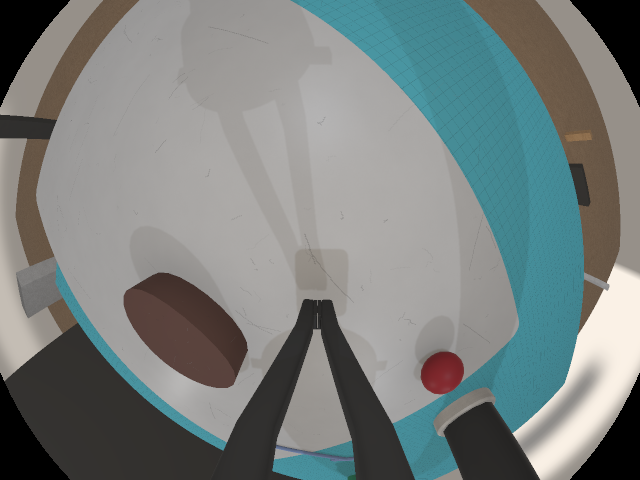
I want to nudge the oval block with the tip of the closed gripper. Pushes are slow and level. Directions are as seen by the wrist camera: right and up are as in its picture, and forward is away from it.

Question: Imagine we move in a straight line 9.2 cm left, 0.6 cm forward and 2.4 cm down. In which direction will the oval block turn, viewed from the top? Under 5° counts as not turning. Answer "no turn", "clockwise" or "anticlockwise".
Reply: no turn

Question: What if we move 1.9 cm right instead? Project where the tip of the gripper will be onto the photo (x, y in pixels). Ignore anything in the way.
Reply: (348, 305)

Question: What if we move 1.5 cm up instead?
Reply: (317, 282)

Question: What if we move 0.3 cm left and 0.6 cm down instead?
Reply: (313, 315)
